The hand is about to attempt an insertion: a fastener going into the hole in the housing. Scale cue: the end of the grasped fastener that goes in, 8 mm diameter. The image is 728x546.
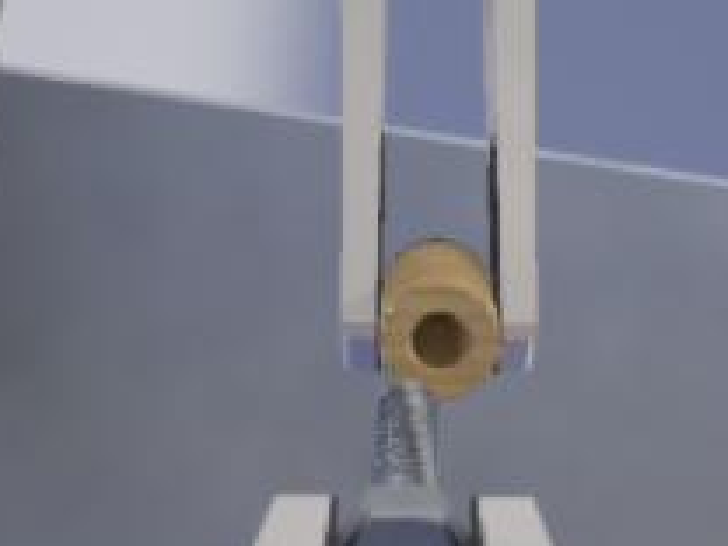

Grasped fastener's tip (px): [407, 406]
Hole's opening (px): [439, 342]
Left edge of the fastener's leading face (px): [378, 407]
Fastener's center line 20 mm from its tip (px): [406, 465]
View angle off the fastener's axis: 20°
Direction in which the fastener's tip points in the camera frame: [0.00, -0.32, 0.95]
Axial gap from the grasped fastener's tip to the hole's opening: 27 mm
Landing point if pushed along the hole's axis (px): [407, 347]
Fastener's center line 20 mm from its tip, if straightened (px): [407, 462]

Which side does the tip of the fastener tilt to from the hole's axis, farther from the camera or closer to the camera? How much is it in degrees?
1° closer

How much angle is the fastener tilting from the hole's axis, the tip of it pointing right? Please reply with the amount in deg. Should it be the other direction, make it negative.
0

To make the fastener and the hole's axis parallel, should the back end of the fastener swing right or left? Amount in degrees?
0°
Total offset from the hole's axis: 5 mm
